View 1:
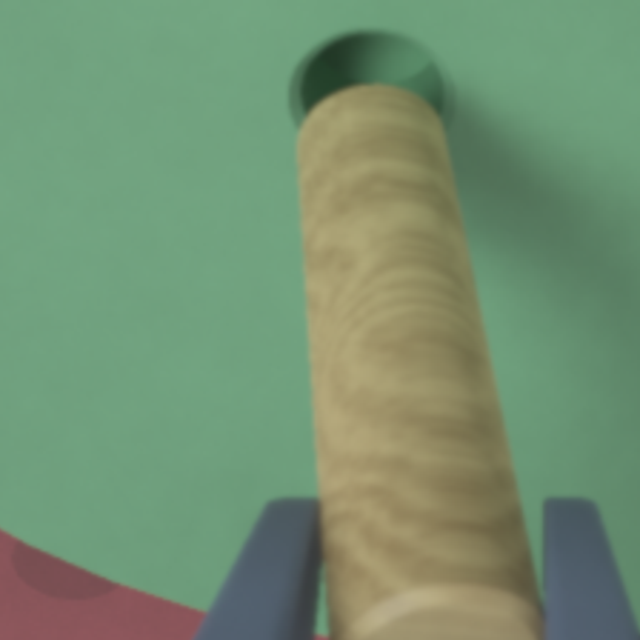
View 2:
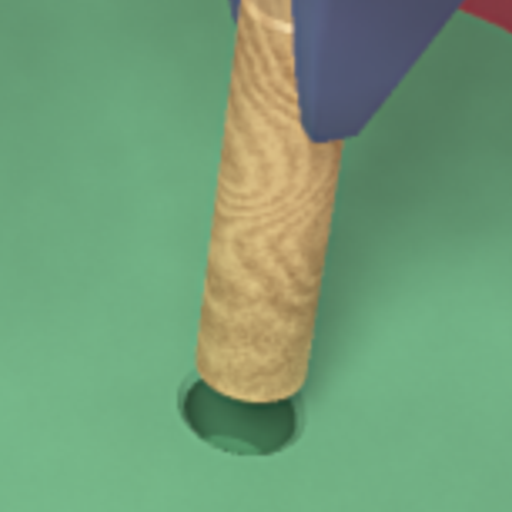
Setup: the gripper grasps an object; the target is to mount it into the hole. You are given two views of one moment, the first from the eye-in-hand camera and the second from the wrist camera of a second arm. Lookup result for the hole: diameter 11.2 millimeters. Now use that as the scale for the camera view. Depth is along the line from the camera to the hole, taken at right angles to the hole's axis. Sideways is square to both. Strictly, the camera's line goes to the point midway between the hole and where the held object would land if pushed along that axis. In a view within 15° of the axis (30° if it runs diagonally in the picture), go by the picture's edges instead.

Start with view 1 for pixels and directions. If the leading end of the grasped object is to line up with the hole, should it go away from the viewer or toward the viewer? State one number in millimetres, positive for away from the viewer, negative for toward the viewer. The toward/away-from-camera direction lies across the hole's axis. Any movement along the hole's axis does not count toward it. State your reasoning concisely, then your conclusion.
View 1: tip at [370, 141], hole at [372, 100]
View 2: tip at [249, 369], hole at [241, 407]
Let g be the gap along the axis, d the offset away from view 1's camera, and s the offset to the right in view 1
s ≈ 0.1 mm
In view 1 it looks 3.1 mm out along the axis: 0.55 g + 0.83 d = 3.1
In view 2 it looks 0.0 mm across the axis (right is positive): 0.88 d - 0.47 s = 0.0
Solving: g = 5.6 mm, d = 0.1 mm
Answer: -0.1
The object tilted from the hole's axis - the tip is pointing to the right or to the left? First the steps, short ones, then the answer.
Tip at [370, 141]
30 mm back along its center line: [411, 442]
If it were straight, that would be at [351, 444]
The difference has a component of 60.0 px to the right
At about 17.58 px/mm, that's 60.0 / 17.58 = 3.4 mm
Its rear end leans asin(3.4 / 30) = 7° that way, so its tip points to the left
Answer: Left
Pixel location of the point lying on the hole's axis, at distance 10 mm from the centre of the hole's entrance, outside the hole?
[367, 177]
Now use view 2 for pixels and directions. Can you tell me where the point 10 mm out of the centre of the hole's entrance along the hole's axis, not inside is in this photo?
[256, 339]
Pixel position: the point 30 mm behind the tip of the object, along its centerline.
[284, 129]
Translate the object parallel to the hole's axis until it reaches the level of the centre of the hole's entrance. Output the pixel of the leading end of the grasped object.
[241, 406]
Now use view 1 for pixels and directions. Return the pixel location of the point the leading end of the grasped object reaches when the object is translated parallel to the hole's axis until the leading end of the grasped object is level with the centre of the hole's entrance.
[373, 100]
